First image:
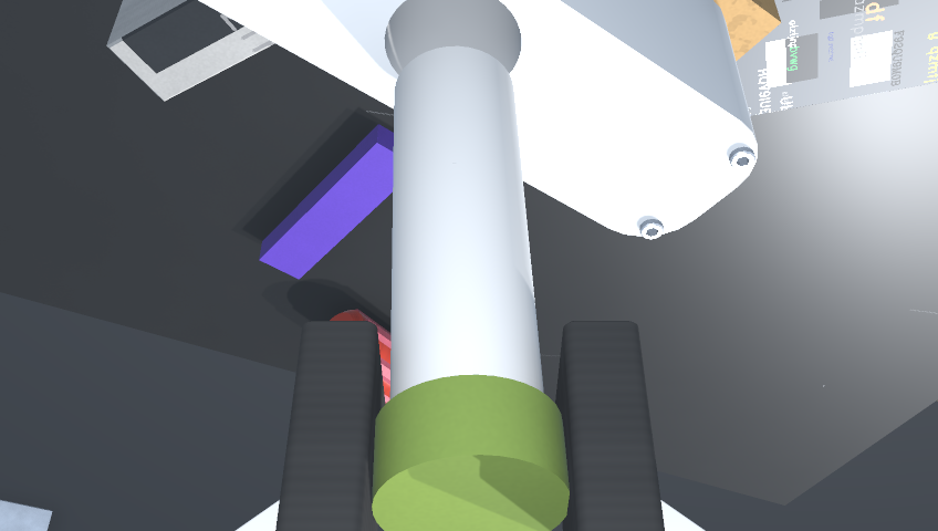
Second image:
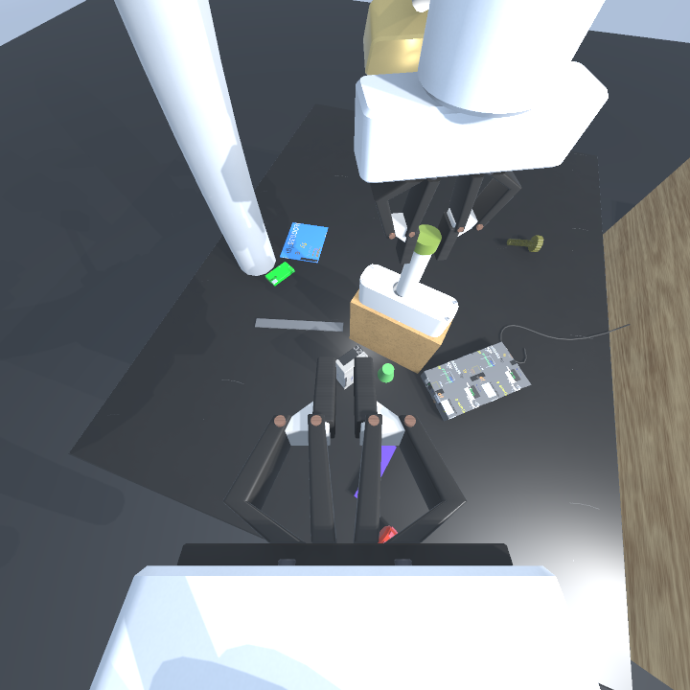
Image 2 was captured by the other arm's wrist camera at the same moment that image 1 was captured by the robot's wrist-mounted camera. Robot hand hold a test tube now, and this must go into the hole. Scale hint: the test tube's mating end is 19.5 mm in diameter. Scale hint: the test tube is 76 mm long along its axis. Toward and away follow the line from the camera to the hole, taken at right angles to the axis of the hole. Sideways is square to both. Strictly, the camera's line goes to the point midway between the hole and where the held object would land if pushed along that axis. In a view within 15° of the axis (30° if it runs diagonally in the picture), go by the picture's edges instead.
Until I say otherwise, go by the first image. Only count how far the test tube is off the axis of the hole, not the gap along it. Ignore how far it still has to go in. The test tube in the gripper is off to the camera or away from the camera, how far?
Away from the camera, 5.7 mm.
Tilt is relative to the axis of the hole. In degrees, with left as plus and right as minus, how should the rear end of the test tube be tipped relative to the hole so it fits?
+2°
